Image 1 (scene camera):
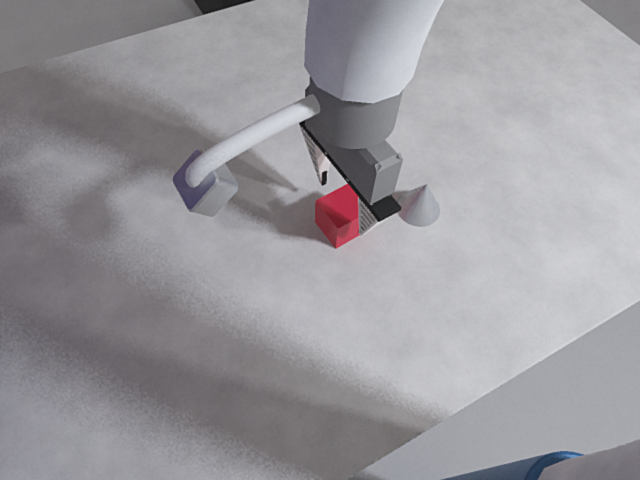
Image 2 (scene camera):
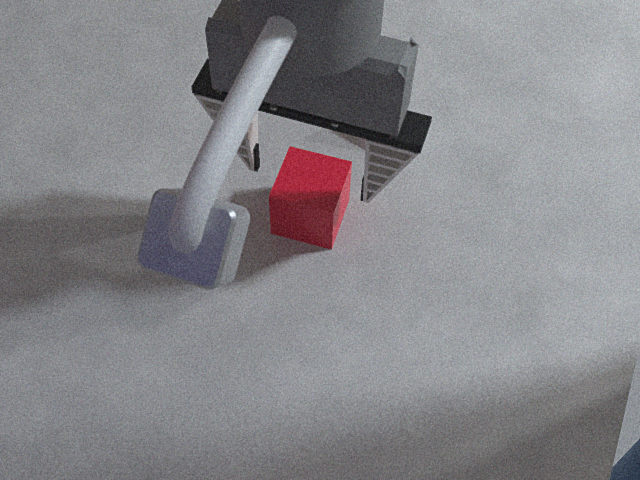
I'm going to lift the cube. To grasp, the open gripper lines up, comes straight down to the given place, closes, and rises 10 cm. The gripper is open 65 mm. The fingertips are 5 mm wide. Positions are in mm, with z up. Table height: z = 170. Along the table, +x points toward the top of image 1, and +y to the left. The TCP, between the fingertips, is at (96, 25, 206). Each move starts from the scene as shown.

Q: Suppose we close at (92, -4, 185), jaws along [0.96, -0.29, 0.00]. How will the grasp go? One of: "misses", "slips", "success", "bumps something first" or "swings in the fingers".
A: slips

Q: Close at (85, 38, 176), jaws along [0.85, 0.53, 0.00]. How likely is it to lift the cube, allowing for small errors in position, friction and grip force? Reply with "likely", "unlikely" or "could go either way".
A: likely

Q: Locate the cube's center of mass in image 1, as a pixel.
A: (341, 216)
